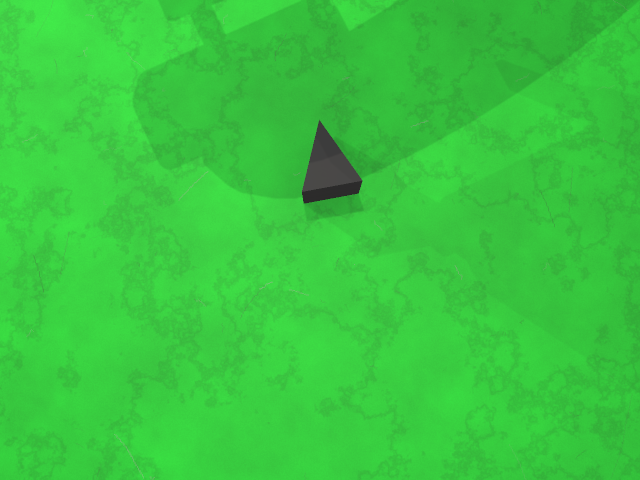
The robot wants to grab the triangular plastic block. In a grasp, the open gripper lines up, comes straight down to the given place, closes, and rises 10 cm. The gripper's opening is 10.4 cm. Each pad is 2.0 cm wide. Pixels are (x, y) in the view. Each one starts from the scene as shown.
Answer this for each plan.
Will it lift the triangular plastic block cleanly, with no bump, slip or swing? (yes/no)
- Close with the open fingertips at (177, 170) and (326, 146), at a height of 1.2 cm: no
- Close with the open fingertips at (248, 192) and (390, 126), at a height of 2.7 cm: yes
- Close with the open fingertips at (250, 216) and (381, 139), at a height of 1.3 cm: yes
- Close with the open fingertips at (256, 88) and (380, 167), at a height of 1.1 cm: no
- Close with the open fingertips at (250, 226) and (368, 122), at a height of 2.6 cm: yes
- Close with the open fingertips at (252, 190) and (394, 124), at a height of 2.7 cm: yes
